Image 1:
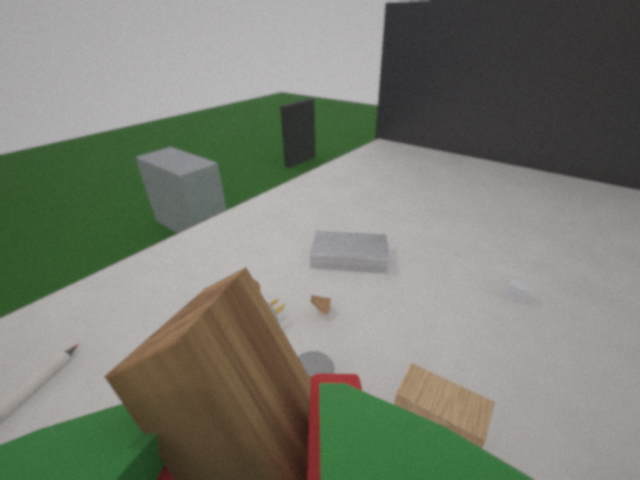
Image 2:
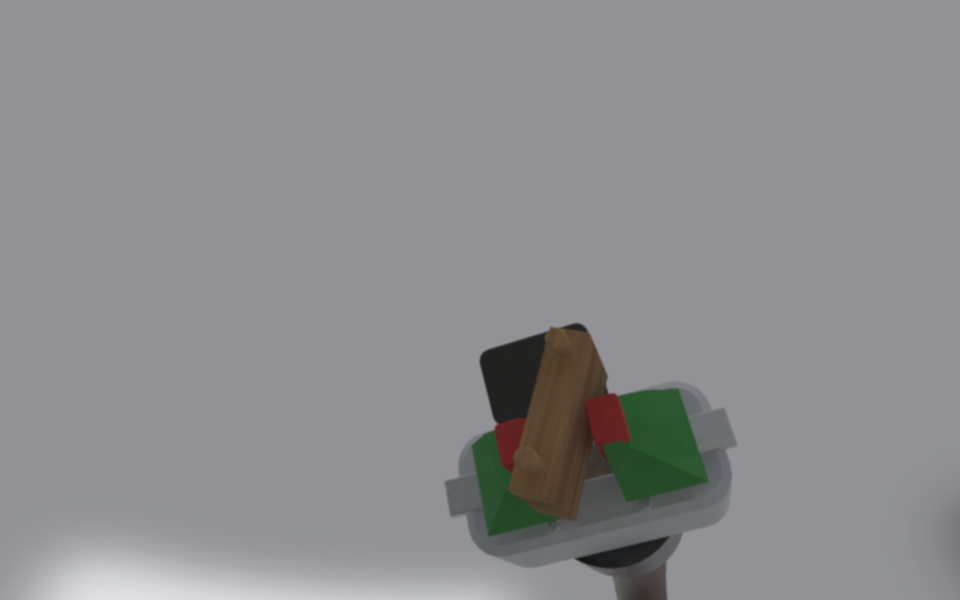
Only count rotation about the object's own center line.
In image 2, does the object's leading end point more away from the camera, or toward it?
Toward

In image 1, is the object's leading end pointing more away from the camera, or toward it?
Away

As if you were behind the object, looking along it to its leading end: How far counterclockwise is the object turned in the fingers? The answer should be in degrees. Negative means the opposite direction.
27

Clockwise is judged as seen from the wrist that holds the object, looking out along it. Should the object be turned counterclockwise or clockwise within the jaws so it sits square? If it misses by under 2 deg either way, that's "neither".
Clockwise

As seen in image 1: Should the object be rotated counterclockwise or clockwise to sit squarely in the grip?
Clockwise
